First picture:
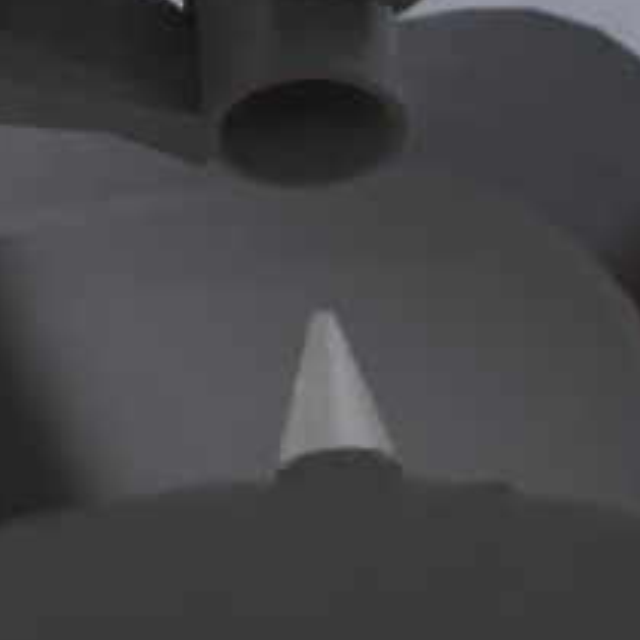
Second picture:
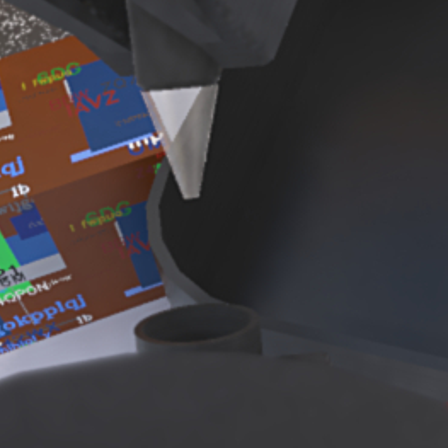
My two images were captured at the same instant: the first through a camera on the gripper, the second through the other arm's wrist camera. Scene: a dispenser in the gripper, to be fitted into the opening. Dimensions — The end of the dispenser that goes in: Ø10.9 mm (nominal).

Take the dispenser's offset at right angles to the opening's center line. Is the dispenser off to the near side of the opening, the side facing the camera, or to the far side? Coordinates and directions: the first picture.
far

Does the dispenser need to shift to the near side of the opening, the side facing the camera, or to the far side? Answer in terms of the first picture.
near
